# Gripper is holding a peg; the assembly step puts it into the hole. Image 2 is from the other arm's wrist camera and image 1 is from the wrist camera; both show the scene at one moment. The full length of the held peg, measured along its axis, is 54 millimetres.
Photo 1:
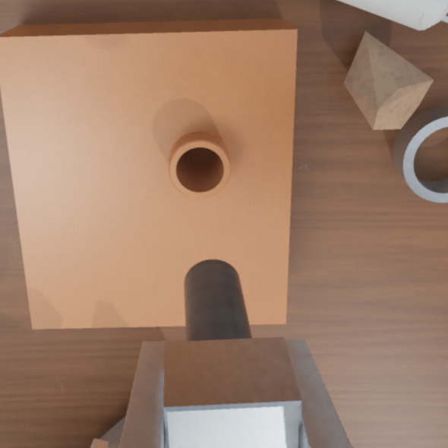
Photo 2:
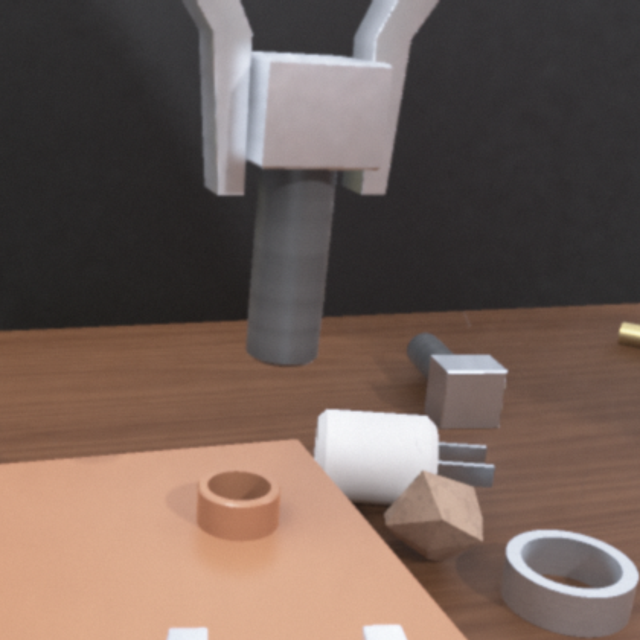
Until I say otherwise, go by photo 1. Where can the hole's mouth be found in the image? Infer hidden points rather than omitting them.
(199, 170)
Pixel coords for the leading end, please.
(211, 282)
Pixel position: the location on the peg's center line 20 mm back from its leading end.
(218, 332)
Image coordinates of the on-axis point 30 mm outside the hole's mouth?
(202, 213)
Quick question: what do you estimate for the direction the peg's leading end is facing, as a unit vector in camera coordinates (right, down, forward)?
[-0.02, -0.36, 0.93]
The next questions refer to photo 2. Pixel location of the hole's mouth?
(239, 485)
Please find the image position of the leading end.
(281, 356)
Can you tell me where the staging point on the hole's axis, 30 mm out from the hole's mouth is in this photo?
(245, 353)
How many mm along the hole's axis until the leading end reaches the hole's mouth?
34.8 mm
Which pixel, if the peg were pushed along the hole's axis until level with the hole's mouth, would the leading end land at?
(270, 520)
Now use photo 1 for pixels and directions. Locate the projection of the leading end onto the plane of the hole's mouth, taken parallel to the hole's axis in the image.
(206, 220)
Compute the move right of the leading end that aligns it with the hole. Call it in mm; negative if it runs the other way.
-0.9
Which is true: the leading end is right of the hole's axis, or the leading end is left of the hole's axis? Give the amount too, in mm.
0.9 mm right
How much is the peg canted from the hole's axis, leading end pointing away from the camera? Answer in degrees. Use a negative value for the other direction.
-1
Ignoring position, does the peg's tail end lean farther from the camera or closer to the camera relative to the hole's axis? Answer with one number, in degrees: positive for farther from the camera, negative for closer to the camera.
1
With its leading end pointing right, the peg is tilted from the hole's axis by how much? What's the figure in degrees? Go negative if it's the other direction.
-1
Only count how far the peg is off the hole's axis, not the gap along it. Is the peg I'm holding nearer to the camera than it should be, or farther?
It's farther than it should be.
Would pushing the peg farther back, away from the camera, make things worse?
Yes
